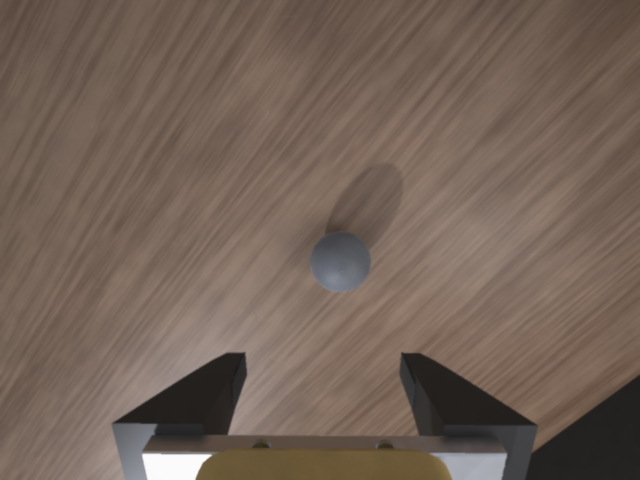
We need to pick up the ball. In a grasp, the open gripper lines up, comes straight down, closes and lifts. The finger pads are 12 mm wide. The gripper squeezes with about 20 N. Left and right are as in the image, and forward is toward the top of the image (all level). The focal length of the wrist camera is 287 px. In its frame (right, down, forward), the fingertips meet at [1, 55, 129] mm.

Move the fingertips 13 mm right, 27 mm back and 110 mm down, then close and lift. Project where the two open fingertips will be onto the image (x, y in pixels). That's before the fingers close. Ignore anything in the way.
[297, 302] and [379, 302]

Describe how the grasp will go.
The fingers miss it, and close on air.

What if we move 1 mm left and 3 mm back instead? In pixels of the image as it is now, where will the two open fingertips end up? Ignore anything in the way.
[244, 369] and [396, 369]

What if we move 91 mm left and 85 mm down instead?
[153, 284] and [246, 284]

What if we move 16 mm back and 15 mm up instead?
[239, 420] and [406, 421]

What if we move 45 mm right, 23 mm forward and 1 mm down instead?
[348, 316] and [509, 316]

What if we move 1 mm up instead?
[245, 365] and [400, 365]

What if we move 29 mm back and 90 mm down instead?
[278, 316] and [367, 316]

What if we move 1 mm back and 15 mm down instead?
[254, 344] and [392, 345]

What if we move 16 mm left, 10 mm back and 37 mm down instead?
[236, 334] and [354, 334]
